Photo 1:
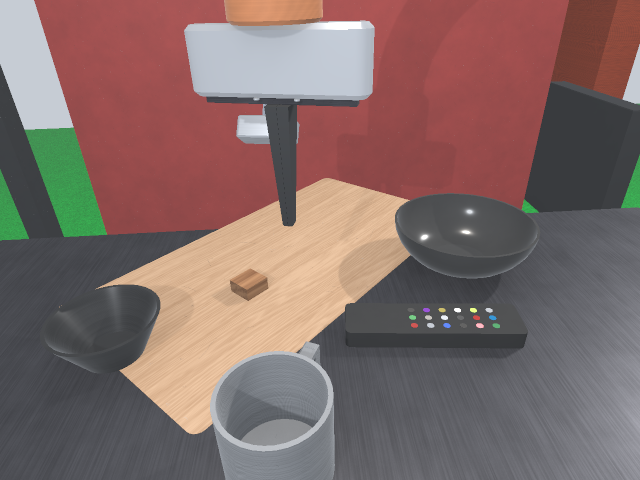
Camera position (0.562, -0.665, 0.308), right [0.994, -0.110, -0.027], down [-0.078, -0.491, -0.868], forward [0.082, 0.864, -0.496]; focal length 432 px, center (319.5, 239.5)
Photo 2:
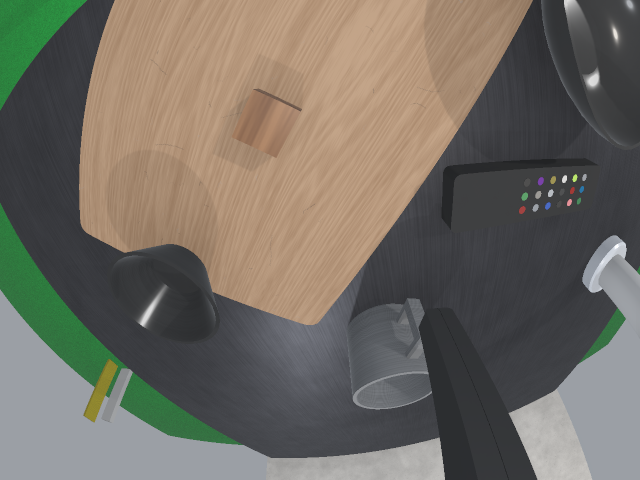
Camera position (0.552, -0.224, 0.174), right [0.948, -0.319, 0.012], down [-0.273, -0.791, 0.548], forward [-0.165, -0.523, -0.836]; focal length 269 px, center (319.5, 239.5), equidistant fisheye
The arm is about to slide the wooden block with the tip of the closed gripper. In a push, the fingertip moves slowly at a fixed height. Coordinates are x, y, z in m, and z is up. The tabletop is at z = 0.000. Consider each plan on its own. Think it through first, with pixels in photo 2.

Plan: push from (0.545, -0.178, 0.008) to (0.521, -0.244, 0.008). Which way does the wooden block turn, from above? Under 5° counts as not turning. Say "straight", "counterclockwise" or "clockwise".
Center of mass: (267, 122)
Path: (278, 19) to (279, 132)
Looking along the push, its line passes 0.008 m left of the center of mass.
Pushing on the left turns it clockwise.
Answer: clockwise

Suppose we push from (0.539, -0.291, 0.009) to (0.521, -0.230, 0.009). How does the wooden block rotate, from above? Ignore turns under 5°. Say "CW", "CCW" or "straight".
Center of mass: (267, 122)
Path: (330, 188) to (270, 111)
Looking along the push, its line passes 0.006 m right of the center of mass.
Pushing on the right turns it counterclockwise.
Answer: CCW
